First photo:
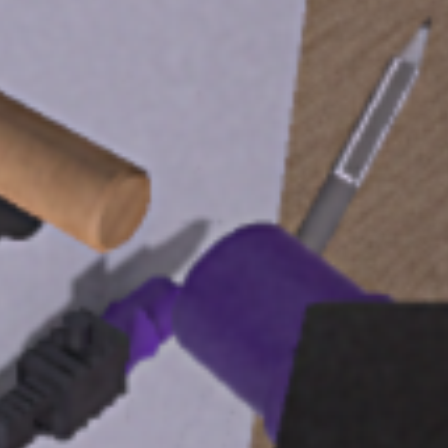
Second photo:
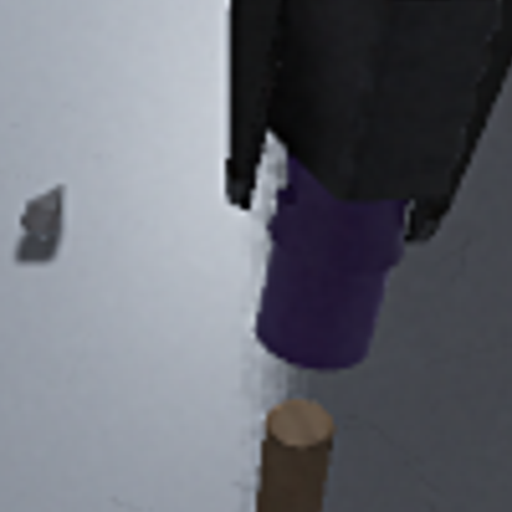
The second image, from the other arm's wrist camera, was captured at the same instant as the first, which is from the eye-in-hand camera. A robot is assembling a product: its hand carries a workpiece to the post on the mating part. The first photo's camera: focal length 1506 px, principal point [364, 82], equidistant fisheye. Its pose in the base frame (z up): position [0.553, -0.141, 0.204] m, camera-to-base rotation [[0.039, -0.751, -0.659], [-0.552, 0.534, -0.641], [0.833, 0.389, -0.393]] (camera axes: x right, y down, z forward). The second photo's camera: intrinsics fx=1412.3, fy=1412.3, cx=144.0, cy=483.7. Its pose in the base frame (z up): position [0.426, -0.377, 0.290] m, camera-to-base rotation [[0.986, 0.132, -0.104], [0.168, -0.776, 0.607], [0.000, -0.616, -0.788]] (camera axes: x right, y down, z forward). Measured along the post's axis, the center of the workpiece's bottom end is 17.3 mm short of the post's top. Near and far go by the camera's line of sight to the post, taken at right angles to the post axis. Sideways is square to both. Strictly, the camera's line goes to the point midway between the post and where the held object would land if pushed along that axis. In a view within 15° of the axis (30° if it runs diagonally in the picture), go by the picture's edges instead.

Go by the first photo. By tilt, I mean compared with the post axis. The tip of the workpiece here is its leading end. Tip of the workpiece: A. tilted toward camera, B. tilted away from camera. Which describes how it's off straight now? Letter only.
B

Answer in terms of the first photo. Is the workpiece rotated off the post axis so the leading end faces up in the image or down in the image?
Up

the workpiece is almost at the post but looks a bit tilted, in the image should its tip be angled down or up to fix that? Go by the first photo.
its tip should be angled down.
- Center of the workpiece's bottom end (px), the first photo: [233, 288]
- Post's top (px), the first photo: [125, 212]
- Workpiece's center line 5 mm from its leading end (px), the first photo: [261, 312]
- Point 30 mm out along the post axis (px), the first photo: [337, 329]
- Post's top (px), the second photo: [299, 423]
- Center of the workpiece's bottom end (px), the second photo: [311, 338]
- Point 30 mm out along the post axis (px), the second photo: [318, 286]
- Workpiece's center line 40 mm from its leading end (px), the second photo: [372, 86]
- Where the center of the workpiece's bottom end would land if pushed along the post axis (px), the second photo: [301, 414]
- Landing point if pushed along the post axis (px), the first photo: [114, 221]
